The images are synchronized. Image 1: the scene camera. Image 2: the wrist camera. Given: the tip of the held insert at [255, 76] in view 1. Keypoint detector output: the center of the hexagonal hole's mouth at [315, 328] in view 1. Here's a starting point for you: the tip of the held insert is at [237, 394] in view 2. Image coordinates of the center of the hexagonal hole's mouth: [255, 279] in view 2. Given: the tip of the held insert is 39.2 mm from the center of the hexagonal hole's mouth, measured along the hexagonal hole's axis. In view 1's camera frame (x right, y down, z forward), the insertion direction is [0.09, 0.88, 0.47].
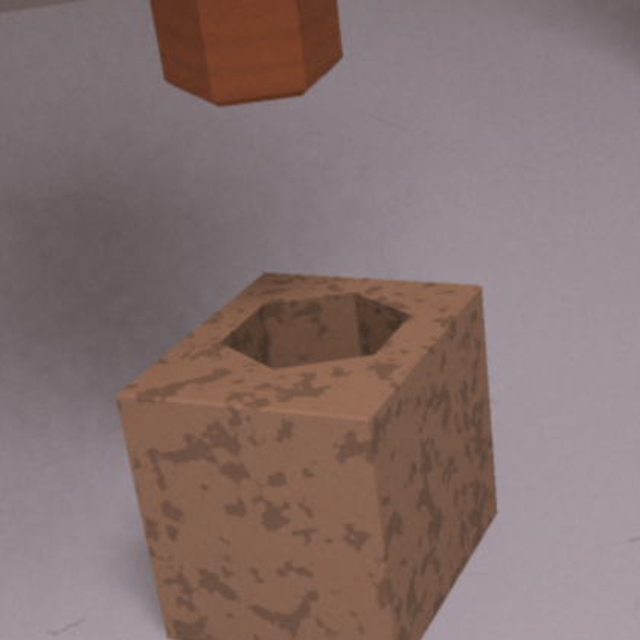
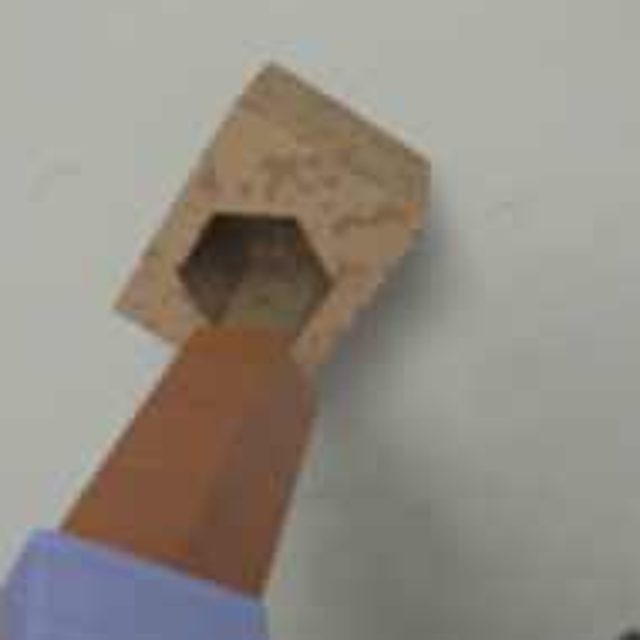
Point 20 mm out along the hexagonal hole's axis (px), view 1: [299, 206]
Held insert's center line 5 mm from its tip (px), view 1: [250, 43]
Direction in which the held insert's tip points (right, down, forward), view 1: [0.07, 0.81, 0.58]
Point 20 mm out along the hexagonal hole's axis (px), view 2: [235, 322]
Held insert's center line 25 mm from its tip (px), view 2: [207, 457]
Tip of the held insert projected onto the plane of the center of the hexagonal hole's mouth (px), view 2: [274, 298]
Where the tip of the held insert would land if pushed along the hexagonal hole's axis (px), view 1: [290, 323]
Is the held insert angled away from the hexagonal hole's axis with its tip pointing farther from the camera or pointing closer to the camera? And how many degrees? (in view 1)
7.4° farther
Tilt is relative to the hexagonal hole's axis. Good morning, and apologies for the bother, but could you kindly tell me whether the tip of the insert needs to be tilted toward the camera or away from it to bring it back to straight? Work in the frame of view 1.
Toward
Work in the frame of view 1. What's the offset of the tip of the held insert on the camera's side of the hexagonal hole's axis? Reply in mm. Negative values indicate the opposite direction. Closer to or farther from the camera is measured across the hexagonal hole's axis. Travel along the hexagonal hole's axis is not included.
-3.6
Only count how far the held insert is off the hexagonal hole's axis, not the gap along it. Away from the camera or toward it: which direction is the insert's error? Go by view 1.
Away from the camera.
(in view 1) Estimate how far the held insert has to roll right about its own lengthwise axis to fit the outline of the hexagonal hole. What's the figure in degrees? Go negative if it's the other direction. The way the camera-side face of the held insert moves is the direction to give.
0.0
